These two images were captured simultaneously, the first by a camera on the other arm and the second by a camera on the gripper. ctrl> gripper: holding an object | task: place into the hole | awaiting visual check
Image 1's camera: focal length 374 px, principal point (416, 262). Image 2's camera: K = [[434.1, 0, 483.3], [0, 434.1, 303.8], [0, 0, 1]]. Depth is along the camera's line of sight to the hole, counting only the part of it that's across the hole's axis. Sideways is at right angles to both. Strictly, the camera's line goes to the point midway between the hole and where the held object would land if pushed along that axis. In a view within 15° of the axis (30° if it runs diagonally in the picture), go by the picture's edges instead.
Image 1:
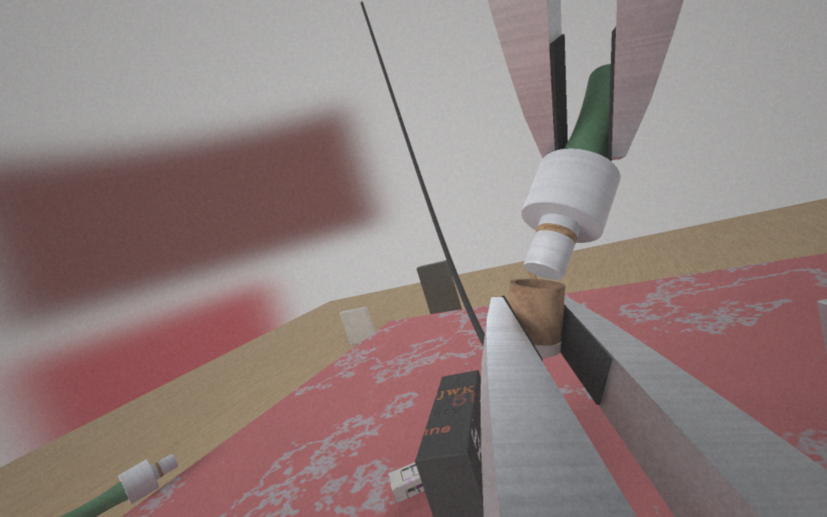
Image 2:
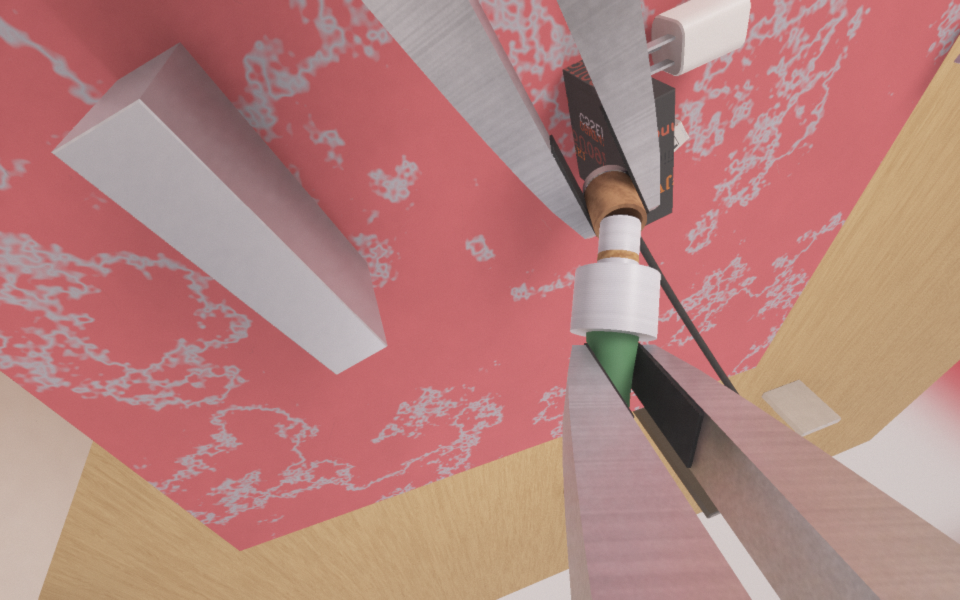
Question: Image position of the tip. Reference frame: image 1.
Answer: (543, 271)
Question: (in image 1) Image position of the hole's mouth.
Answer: (537, 283)
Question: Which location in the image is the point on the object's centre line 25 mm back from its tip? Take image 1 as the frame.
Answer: (566, 207)
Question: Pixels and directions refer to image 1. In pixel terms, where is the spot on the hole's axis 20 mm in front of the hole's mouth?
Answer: (541, 226)
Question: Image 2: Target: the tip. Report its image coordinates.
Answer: (620, 222)
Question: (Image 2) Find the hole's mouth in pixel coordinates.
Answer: (620, 224)
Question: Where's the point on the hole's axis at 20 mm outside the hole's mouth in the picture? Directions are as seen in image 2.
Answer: (635, 264)
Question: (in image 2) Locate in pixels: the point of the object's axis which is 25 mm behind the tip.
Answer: (615, 293)
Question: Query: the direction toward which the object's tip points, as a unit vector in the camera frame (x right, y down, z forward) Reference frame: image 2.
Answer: [0.12, -0.98, 0.17]
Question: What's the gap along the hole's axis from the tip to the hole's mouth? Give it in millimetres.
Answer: 5.2 mm
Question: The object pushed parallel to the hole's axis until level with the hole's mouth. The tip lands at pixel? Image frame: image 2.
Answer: (616, 212)
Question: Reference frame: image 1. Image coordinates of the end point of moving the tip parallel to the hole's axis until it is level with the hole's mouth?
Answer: (541, 286)
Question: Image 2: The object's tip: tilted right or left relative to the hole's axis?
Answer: right
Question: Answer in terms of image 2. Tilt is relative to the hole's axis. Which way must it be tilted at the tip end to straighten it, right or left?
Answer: left
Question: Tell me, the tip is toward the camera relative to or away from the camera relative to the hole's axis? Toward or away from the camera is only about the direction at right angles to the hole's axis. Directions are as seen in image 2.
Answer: toward
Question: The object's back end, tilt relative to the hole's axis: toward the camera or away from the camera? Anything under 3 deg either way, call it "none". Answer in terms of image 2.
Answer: away
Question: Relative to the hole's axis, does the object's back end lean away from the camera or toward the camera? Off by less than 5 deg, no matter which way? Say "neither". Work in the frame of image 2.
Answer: away
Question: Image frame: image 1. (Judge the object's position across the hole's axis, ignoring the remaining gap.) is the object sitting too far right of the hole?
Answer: yes
